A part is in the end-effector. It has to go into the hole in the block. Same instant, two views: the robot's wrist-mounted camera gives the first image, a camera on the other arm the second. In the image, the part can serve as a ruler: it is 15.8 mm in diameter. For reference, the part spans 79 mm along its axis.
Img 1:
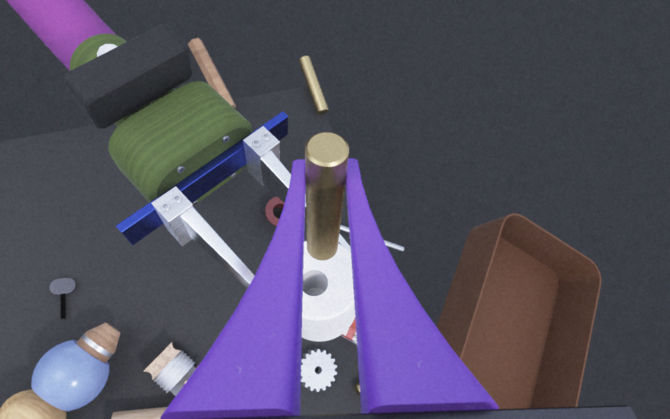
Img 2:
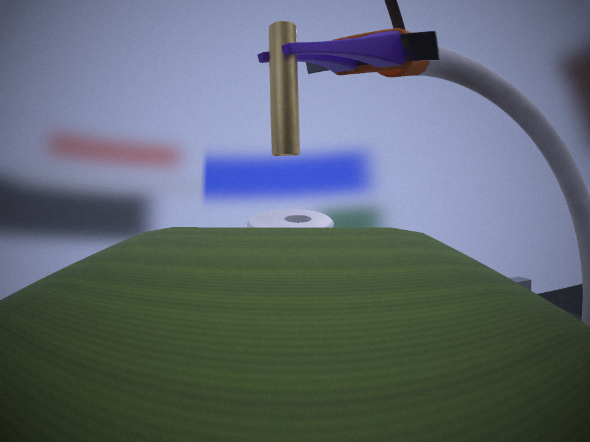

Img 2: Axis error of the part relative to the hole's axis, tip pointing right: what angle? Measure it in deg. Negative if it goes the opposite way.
+2

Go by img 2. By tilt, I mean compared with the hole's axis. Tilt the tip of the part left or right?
Left
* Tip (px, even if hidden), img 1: [322, 247]
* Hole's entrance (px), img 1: [314, 282]
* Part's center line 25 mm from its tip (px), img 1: [323, 222]
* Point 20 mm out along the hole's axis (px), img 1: [313, 268]
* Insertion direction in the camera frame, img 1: [-0.02, 0.52, 0.86]
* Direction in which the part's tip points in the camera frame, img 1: [-0.05, 0.52, 0.85]
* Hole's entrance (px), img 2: [297, 218]
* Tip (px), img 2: [286, 155]
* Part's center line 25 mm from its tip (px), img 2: [284, 111]
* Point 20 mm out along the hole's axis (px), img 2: [298, 184]
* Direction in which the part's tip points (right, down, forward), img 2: [0.03, 0.96, 0.27]
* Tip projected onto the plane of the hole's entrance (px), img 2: [286, 218]
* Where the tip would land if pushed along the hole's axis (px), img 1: [322, 275]

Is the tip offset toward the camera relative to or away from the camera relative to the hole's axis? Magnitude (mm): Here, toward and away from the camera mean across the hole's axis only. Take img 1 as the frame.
Away, 4.5 mm

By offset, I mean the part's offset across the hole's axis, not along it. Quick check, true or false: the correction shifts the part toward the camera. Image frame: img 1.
True
